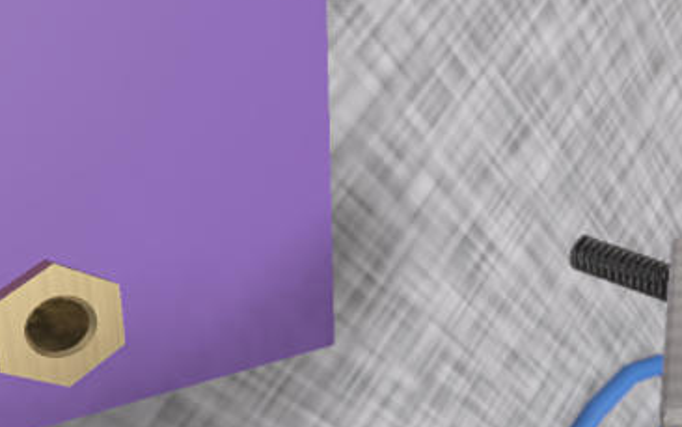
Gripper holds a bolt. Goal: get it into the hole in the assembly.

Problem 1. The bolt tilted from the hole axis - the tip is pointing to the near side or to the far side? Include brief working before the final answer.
Tip at (579, 251)
10 mm back along its center line: (632, 270)
If it were straight, that would be at (630, 267)
The difference has a component of 2.6 px to the far side
At about 3.65 px/mm, that's 2.6 / 3.65 = 0.7 mm
Its back end leans asin(0.7 / 10) = 4° that way, so its tip points to the near side
Answer: Near side
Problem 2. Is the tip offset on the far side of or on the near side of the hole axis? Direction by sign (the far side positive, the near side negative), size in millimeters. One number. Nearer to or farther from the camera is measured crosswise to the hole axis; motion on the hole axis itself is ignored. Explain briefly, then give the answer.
Tip at (579, 251), hole at (62, 326)
Gap along the axis ≈ 30.1 mm
Pushed straight in, it lands at (439, 210)
Its miss has a component of 295.1 px to the far side
Scale that way ≈ 6.04 px/mm
Offset = 295.1 / 6.04 = 48.9 mm
Answer: +48.9
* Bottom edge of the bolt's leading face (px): (572, 268)
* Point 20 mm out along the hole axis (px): (164, 375)
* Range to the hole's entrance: 13.9 cm
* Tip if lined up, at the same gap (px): (223, 402)
